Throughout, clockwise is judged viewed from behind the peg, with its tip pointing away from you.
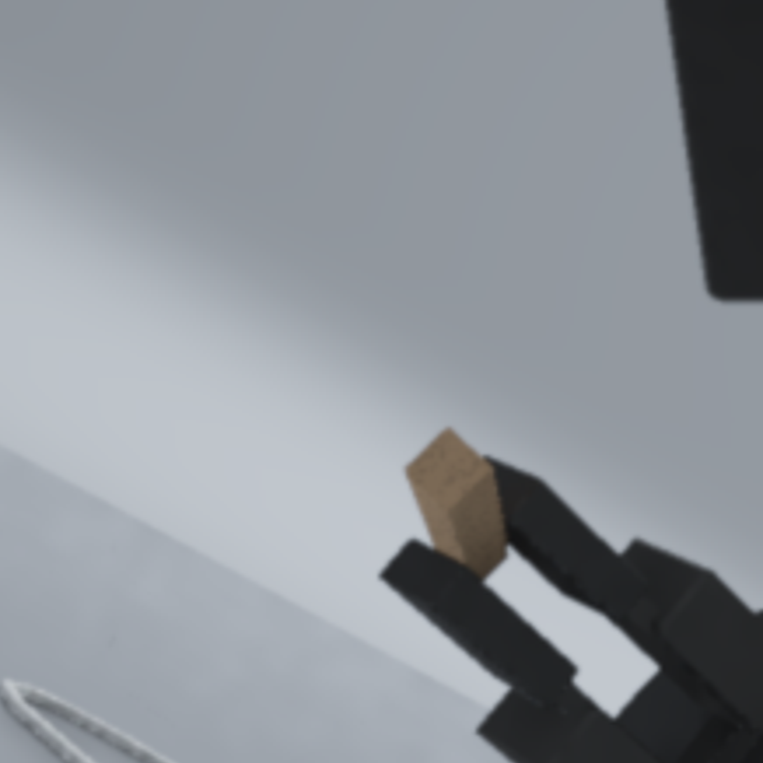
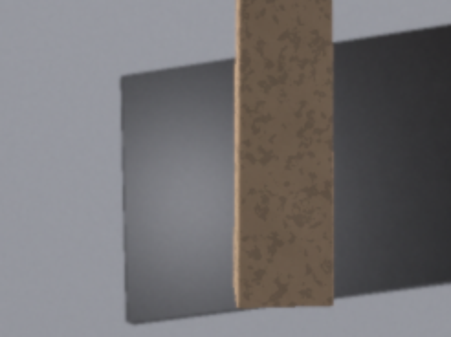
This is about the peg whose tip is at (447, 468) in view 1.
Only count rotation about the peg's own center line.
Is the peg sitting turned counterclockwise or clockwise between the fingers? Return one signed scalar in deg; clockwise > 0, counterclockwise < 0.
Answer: -5
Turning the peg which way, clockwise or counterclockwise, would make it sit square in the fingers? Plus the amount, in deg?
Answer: 5 degrees clockwise
